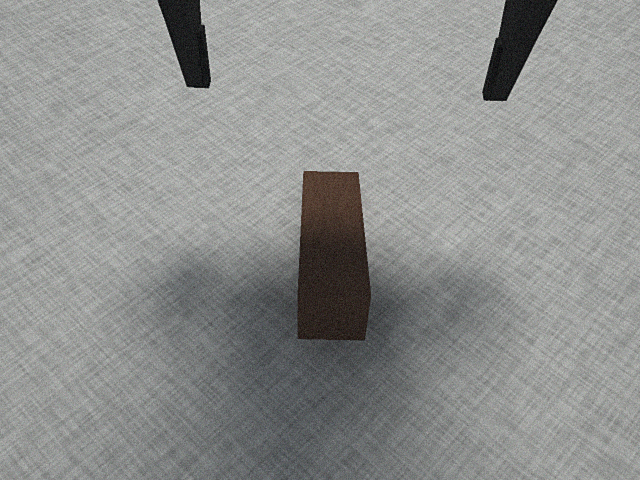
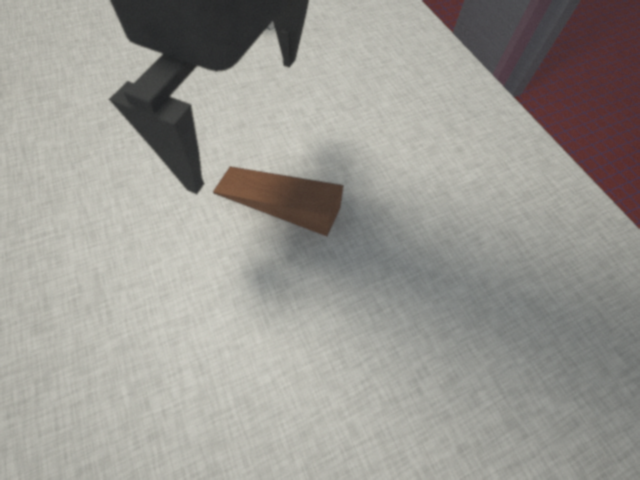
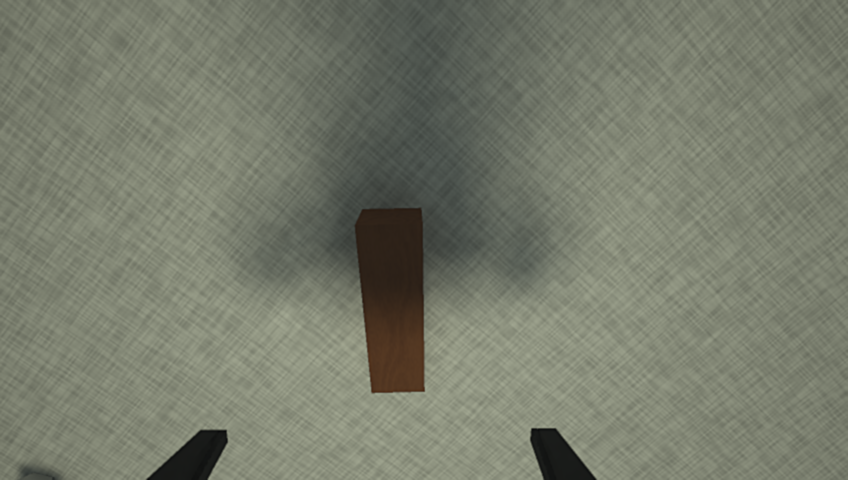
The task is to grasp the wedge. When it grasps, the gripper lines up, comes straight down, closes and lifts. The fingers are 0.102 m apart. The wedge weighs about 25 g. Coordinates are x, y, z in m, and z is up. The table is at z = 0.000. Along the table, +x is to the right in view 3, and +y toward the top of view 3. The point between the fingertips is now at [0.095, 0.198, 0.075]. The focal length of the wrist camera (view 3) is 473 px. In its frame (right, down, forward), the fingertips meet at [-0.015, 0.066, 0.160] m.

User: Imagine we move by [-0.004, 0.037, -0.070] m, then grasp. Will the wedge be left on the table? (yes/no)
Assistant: no

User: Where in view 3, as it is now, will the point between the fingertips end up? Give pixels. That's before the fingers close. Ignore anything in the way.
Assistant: [378, 263]
